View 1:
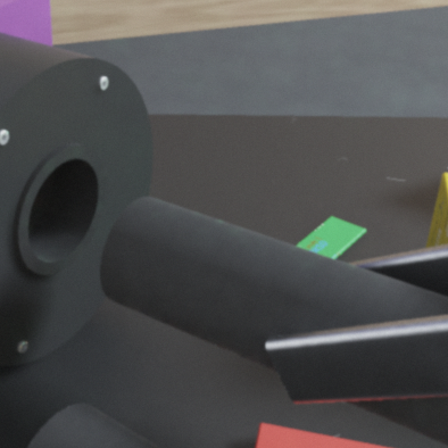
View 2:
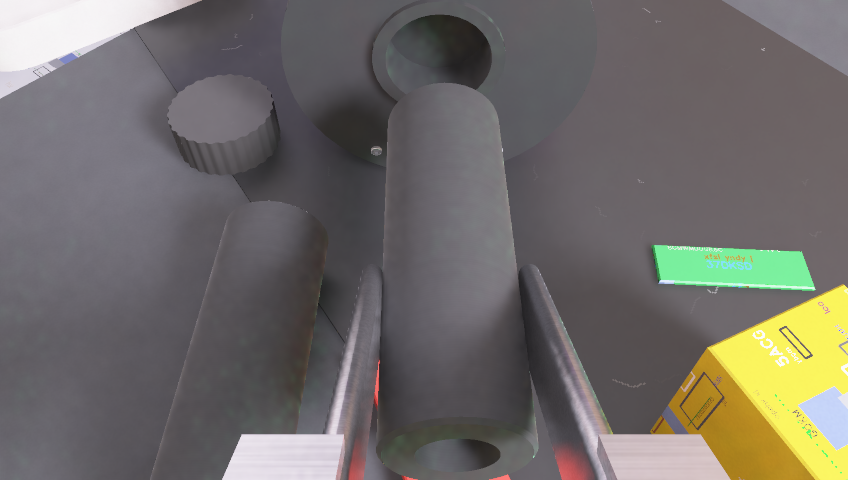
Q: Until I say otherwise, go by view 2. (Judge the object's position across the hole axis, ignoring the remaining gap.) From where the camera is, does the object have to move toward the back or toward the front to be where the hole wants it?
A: front
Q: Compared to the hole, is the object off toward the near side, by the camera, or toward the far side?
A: Toward the far side, 5.2 mm.
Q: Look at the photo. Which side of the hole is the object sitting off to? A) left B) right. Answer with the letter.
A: B
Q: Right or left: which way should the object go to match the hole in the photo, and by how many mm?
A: Left, 1.0 mm
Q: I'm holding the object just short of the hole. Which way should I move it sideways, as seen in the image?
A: Left.
